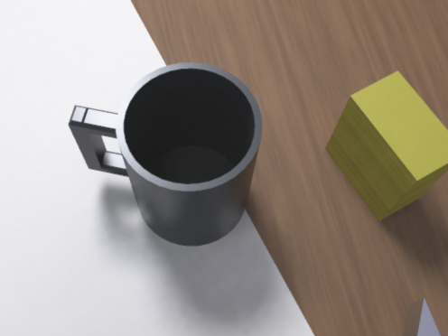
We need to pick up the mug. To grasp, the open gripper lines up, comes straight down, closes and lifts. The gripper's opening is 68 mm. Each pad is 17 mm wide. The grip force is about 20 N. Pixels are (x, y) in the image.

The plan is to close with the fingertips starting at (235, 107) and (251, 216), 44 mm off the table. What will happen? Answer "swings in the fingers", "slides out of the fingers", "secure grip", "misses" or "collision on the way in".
slides out of the fingers
